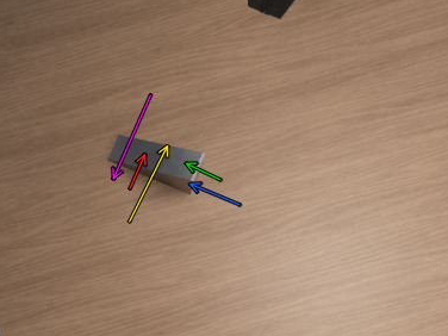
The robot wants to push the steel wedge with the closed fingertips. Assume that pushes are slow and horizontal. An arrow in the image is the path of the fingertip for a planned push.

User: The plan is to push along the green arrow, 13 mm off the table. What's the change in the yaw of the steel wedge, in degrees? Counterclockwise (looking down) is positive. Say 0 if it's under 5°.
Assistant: 8
